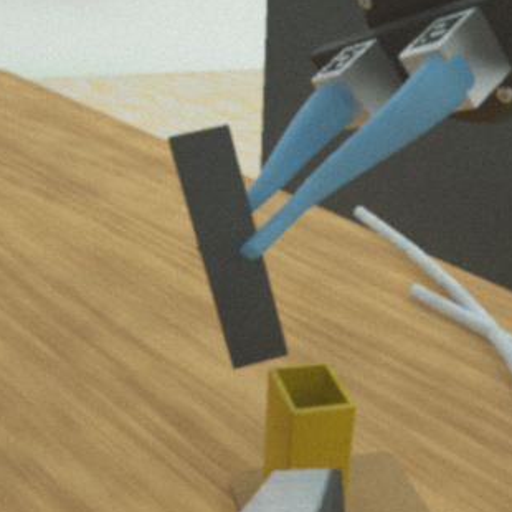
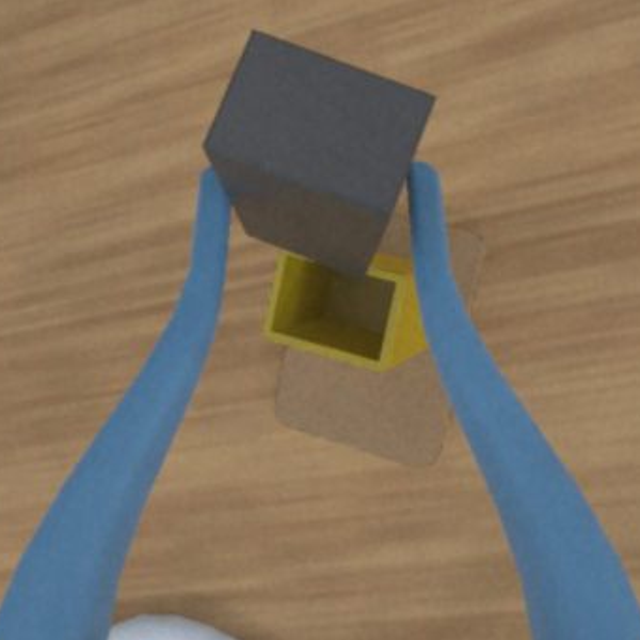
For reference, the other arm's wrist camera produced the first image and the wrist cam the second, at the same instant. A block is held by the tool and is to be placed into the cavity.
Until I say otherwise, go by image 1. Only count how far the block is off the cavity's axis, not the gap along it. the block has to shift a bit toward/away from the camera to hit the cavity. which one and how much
away, 6 mm

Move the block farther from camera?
Yes

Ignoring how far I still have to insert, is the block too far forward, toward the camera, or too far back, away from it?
It's too far forward.

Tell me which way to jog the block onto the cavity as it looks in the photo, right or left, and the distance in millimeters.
Right, 15 millimeters

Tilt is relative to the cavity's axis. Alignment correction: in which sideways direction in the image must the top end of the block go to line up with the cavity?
Right

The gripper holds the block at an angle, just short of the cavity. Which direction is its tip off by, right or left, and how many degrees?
Right, 17 degrees

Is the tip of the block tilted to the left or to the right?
The tip is tilted to the right.

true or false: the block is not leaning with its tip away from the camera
true
